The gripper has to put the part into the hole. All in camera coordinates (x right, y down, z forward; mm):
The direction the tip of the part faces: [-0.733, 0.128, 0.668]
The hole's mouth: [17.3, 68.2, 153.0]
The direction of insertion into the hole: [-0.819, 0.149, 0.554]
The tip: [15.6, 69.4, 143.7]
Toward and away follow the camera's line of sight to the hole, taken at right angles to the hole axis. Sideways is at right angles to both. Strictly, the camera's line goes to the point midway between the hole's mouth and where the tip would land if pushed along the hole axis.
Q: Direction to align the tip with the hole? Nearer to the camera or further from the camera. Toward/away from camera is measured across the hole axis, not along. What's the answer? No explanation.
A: further
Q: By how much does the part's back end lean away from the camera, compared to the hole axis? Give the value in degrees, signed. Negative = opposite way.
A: -7.1
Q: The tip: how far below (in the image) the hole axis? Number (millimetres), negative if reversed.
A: 5.1
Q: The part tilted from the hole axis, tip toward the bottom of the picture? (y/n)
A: no
